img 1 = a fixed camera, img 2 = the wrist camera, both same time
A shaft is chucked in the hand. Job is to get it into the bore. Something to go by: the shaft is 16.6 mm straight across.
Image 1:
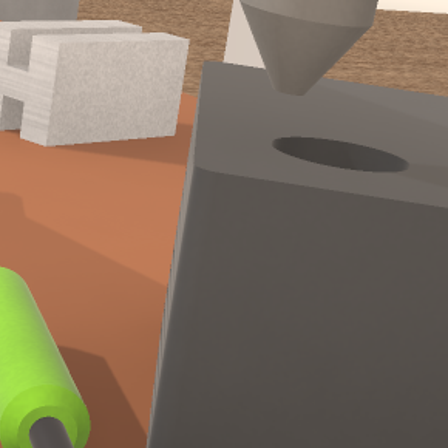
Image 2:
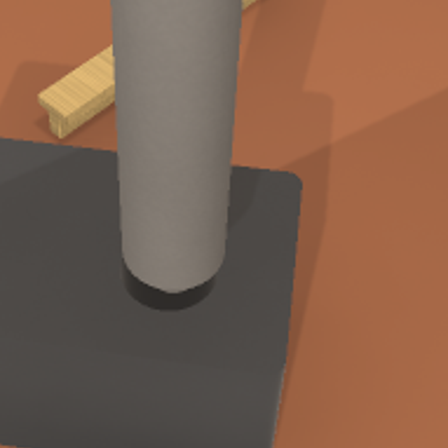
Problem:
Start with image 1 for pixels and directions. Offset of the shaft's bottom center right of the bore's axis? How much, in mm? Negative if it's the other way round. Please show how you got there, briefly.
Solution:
Bottom at [288, 91], bore at [340, 154]
Gap along the axis ≈ 7.1 mm
Pushed straight in, it lands at [279, 147]
Its miss has a component of 61.6 px left
Scale that way ≈ 8.01 px/mm
Offset = 61.6 / 8.01 = 7.7 mm
Answer: -7.7
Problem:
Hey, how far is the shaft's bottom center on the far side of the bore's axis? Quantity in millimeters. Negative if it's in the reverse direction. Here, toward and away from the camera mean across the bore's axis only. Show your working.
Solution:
Image 1: bottom at [288, 91], bore at [340, 154]
Image 2: bottom at [173, 284], bore at [169, 268]
Let g be the gap along the axis, d the offset away from image 1's camera, and s the offset to the right in image 1
s ≈ -7.7 mm
In image 1 it looks 6.5 mm out along the axis: 0.98 g + 0.19 d = 6.5
In image 2 it looks 0.6 mm across the axis (right is positive): -0.97 d + 0.25 s = 0.6
Solving: g = 7.1 mm, d = -2.6 mm
Answer: -2.6
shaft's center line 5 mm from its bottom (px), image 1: [297, 51]
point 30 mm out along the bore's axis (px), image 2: [168, 159]
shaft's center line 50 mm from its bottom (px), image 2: [175, 62]
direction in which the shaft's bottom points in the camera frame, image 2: [-0.01, 0.71, 0.70]
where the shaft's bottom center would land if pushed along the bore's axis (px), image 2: [173, 307]
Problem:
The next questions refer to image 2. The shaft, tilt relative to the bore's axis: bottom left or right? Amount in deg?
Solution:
left, 1°
